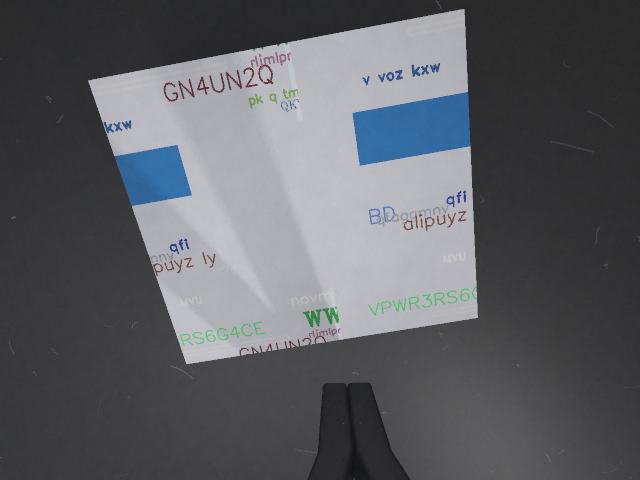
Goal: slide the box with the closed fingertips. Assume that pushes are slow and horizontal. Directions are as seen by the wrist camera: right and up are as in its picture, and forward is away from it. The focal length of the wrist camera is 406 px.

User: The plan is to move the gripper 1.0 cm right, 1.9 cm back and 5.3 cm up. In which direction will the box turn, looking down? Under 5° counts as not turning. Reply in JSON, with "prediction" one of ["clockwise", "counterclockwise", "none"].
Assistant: {"prediction": "counterclockwise"}
